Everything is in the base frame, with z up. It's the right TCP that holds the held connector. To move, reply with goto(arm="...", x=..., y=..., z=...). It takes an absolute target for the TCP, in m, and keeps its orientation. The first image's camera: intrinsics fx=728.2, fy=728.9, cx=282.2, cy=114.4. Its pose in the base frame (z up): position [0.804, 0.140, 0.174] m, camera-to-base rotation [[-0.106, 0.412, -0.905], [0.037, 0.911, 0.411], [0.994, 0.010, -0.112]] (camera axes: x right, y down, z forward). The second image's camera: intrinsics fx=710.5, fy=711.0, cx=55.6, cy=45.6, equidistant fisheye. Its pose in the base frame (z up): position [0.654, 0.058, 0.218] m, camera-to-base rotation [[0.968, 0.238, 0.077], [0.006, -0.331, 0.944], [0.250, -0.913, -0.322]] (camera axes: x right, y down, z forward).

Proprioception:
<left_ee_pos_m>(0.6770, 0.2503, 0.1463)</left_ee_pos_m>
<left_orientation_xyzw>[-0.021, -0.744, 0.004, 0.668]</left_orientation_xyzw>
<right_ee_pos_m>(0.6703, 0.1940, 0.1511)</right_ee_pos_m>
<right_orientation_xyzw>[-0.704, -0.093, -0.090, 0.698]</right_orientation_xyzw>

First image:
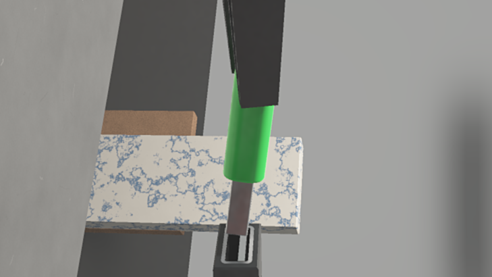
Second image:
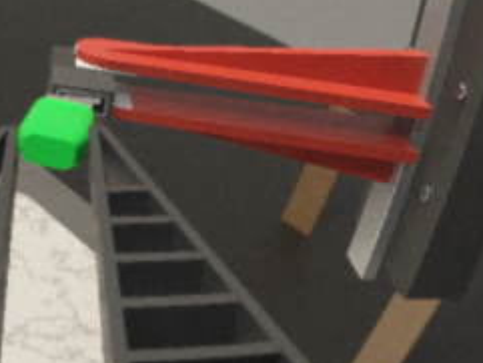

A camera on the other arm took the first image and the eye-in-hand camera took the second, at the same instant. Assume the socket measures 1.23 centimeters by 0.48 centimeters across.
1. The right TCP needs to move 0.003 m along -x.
goto(arm="right", x=0.6673, y=0.1940, z=0.1511)
